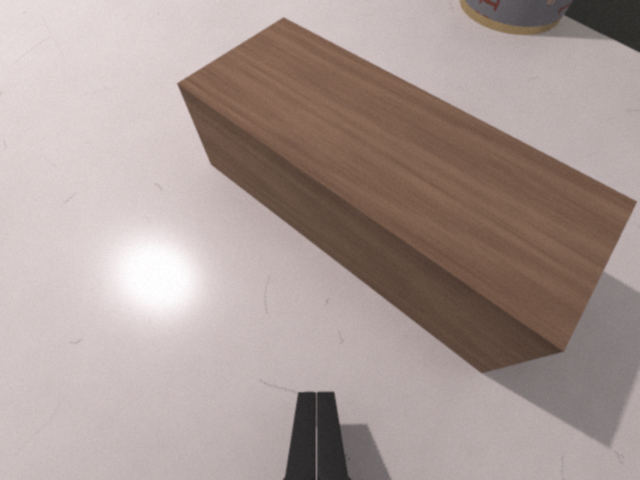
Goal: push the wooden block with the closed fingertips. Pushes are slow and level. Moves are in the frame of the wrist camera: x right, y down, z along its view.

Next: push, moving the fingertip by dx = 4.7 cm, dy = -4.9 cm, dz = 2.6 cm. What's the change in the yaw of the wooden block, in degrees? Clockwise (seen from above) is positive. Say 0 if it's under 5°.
-21
